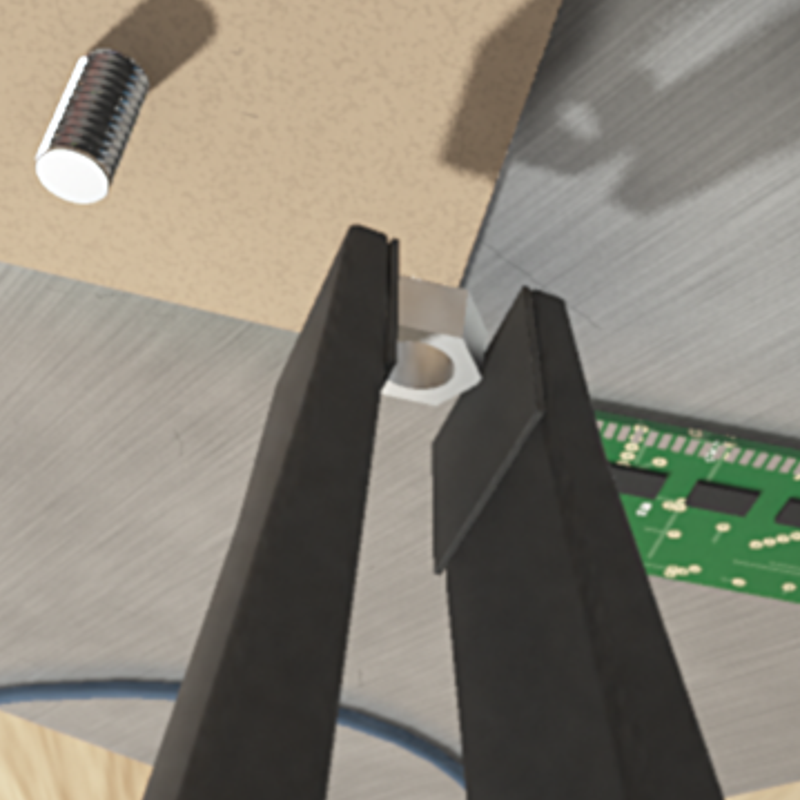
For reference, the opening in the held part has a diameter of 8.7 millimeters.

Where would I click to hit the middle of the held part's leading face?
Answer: [422, 316]
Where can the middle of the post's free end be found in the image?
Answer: [72, 177]
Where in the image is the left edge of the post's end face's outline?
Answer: [35, 166]
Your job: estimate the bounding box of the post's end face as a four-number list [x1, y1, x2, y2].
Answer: [35, 149, 108, 203]
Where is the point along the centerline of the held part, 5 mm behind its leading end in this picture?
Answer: [417, 352]
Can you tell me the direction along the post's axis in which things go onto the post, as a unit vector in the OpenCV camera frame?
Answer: [0.14, -0.81, 0.58]
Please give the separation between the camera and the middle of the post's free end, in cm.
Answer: 13.9 cm
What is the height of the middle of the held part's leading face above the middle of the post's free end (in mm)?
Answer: 1.2 mm
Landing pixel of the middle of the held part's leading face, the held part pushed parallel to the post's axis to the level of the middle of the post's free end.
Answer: [424, 307]
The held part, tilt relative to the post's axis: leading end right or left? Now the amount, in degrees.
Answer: Left, 1°
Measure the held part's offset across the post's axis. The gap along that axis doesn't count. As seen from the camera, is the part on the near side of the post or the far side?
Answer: far
